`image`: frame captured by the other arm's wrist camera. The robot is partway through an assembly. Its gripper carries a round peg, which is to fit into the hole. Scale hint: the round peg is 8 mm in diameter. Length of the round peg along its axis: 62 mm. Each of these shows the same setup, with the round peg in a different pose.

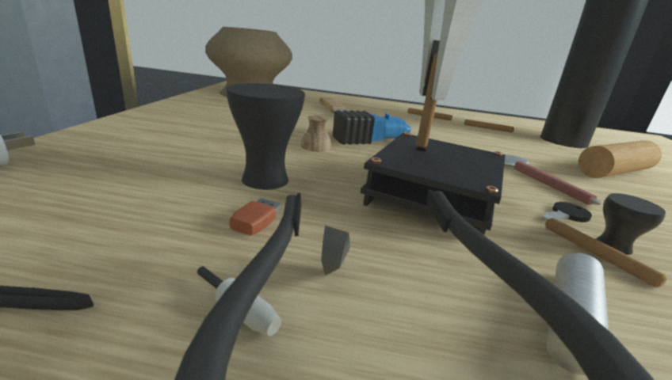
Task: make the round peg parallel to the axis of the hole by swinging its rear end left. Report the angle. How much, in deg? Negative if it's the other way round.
0.0
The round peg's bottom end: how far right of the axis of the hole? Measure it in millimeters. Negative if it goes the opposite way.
0
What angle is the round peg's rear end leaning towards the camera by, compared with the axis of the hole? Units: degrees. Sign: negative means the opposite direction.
0.0
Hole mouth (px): [420, 149]
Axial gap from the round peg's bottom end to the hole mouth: 2 mm

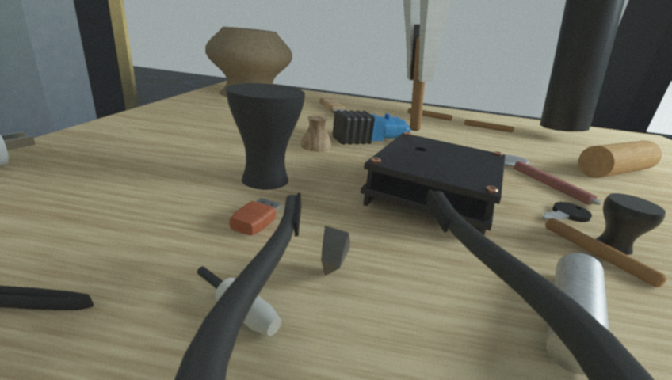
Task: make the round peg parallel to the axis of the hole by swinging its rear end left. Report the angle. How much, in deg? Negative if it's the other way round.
-6.2
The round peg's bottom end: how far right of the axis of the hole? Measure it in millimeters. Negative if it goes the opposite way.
-7
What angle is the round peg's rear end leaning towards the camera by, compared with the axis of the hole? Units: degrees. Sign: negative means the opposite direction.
-0.3
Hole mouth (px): [420, 149]
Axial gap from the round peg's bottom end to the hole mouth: 11 mm

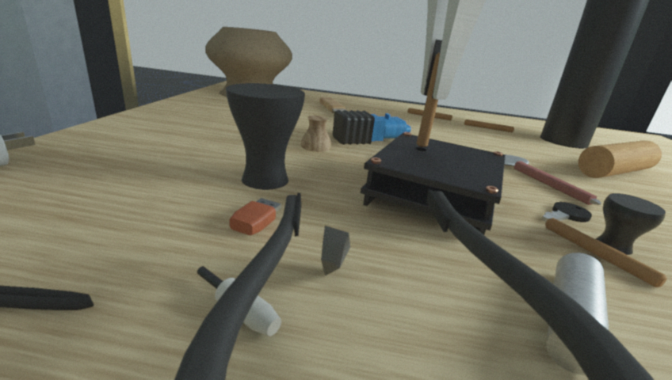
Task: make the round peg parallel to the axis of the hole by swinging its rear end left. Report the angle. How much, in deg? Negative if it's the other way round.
0.9
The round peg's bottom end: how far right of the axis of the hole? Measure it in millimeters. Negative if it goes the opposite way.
0
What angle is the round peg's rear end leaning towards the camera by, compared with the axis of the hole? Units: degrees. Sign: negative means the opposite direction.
-1.5
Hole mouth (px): [420, 149]
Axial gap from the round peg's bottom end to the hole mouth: 2 mm
